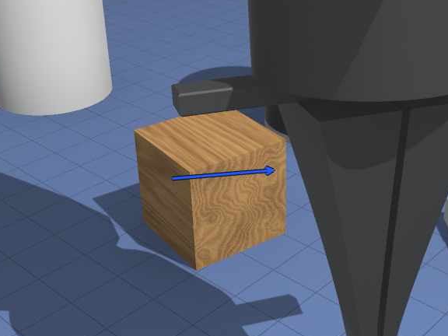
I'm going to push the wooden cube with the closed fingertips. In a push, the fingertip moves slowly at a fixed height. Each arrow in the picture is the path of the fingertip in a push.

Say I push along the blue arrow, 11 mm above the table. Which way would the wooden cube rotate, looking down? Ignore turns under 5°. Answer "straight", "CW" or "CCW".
CW

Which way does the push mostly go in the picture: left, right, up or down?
right

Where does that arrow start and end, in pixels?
From [172, 178] to [272, 170]
